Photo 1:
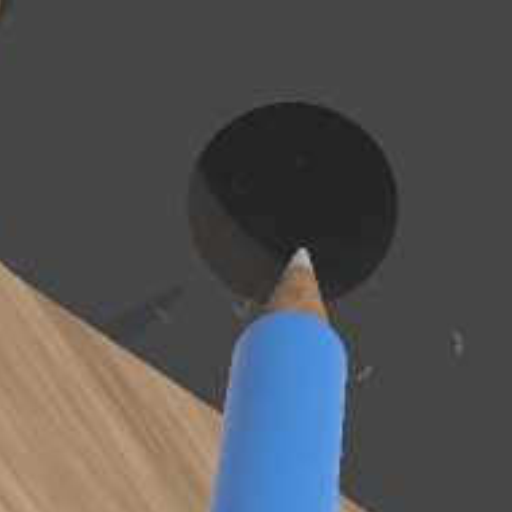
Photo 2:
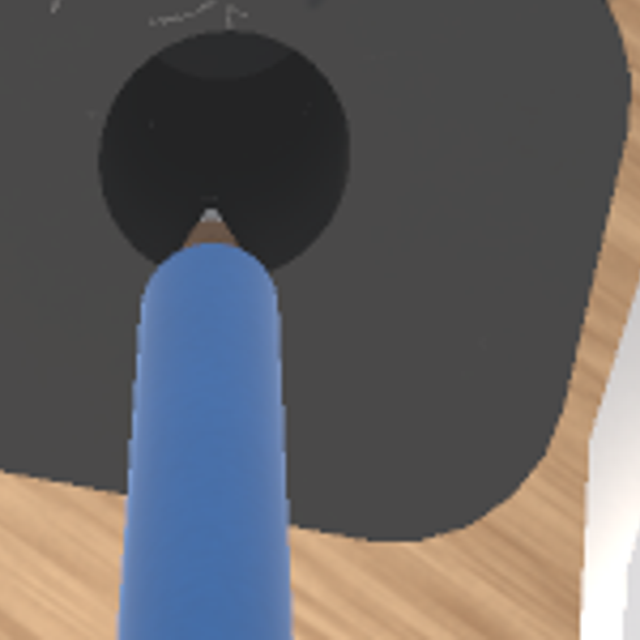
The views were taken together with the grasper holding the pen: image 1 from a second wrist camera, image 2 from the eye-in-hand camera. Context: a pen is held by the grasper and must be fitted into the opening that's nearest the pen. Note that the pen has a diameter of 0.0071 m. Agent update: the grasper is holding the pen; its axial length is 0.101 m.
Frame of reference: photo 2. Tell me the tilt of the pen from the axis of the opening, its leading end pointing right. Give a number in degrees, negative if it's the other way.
0.1

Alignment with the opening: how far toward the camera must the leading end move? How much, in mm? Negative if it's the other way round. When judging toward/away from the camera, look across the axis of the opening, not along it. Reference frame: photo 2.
1

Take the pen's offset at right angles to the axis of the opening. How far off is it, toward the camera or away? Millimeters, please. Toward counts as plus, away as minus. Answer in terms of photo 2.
-1 mm

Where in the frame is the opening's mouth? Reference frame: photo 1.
(292, 209)

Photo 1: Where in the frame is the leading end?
(302, 252)

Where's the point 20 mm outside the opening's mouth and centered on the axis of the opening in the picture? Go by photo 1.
(274, 346)

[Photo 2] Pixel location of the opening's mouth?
(225, 156)

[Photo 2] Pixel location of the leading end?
(210, 215)

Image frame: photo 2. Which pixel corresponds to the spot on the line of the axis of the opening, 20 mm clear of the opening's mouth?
(226, 272)

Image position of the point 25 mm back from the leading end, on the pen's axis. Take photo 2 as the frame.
(208, 381)

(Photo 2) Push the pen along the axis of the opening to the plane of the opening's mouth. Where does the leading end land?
(211, 172)

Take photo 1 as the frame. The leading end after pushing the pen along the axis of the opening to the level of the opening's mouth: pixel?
(307, 202)

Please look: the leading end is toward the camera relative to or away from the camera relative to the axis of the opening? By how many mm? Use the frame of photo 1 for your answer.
1 mm toward
